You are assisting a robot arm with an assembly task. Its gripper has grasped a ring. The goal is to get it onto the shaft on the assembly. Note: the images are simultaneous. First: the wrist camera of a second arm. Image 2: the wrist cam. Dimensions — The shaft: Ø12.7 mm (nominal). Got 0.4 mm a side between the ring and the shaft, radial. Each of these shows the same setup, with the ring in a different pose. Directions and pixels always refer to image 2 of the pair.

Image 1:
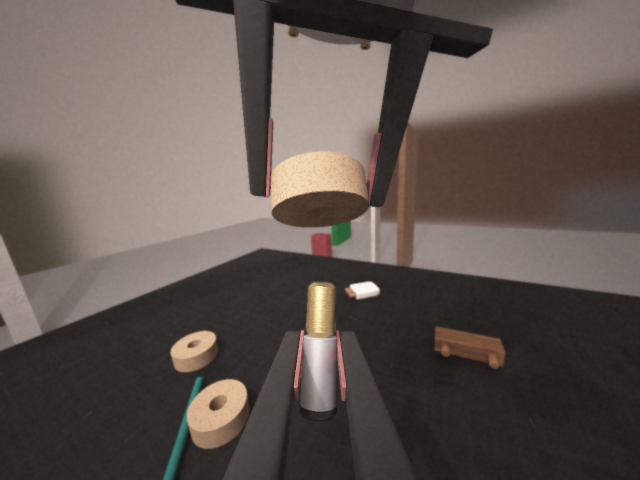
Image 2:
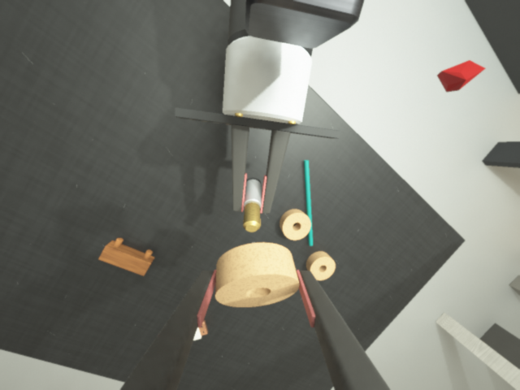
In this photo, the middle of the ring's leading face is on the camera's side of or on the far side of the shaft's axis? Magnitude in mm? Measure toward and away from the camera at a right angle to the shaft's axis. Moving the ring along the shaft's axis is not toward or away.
Camera's side, 8.3 mm

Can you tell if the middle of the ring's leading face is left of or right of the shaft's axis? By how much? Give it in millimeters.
Right, 2.7 mm

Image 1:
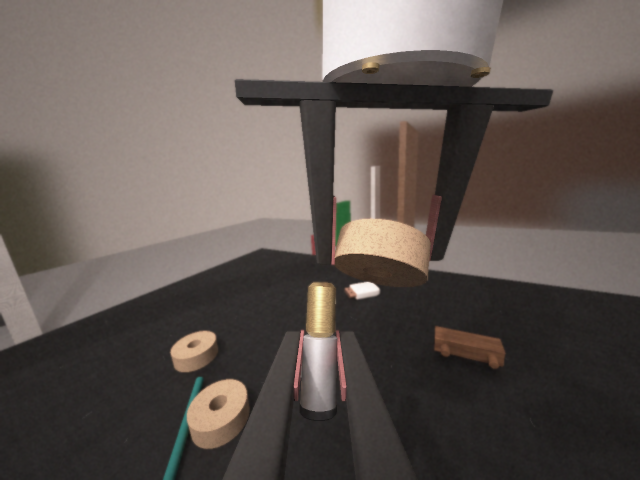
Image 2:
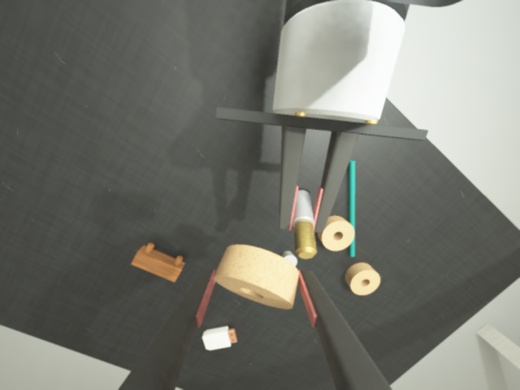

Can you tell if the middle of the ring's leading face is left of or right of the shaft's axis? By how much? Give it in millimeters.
Left, 26.2 mm

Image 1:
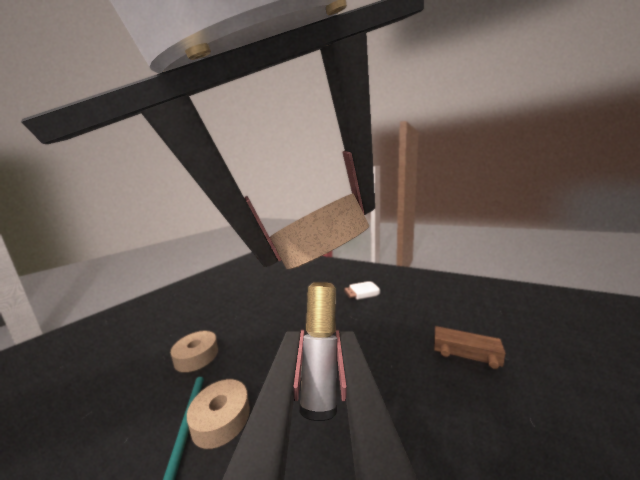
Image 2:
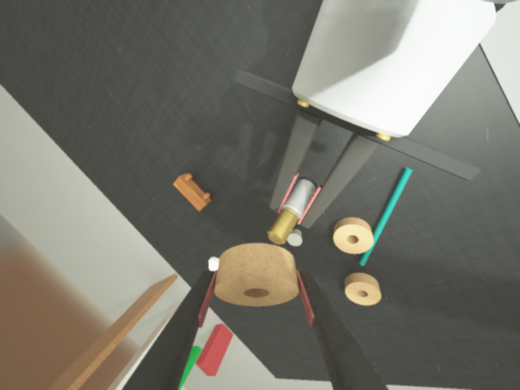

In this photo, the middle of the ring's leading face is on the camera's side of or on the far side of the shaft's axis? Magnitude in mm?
Far side, 0.4 mm

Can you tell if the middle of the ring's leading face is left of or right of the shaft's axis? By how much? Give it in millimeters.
Left, 2.0 mm

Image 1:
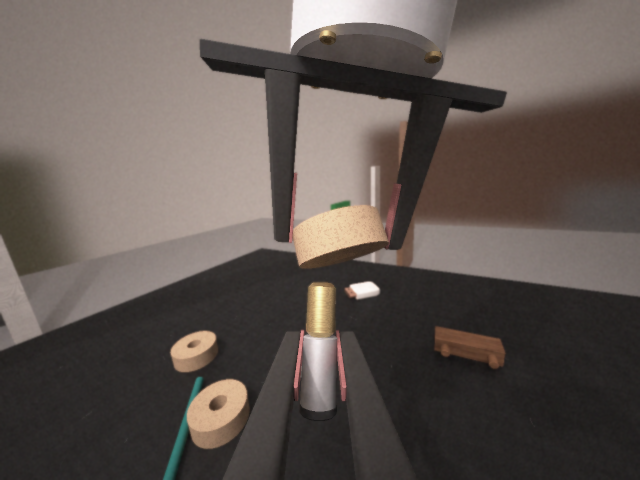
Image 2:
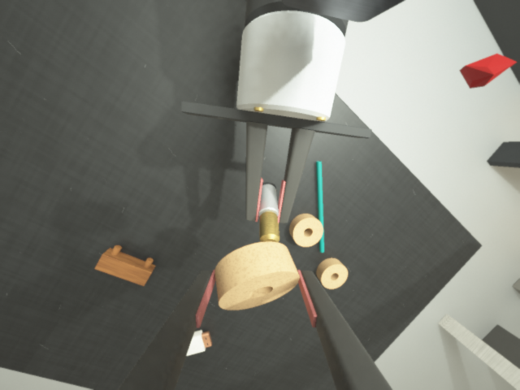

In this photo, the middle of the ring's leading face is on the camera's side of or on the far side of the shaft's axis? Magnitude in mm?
Far side, 0.9 mm

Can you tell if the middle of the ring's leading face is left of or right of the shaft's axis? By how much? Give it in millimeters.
Left, 10.4 mm
